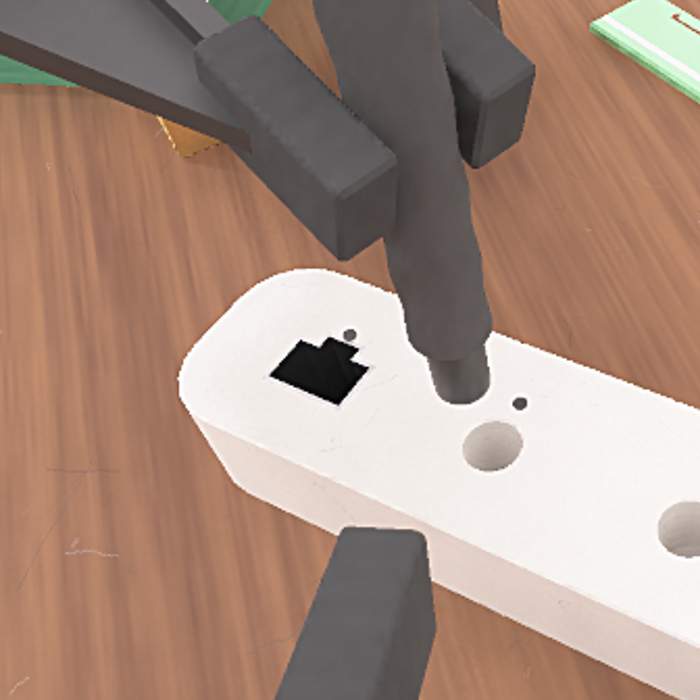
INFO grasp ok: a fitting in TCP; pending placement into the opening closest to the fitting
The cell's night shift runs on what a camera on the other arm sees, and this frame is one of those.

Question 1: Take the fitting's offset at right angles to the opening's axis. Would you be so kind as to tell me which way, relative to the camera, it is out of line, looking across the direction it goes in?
Away from the camera

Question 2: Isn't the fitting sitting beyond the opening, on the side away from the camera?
Yes

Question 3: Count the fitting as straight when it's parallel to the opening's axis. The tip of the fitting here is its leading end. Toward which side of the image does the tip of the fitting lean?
Left

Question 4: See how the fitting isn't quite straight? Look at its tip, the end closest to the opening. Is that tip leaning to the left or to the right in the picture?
Left

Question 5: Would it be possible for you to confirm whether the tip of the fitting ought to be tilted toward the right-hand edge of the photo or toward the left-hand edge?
It ought to be tilted toward the right-hand edge.

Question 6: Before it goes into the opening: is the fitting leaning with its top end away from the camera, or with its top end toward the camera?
toward

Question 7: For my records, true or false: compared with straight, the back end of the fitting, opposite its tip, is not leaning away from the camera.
True

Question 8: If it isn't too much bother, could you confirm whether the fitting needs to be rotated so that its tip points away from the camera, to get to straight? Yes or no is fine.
No

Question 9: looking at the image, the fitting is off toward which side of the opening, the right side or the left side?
the left side

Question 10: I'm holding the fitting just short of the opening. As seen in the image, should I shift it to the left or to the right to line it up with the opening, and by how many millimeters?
To the right, 1.3 mm
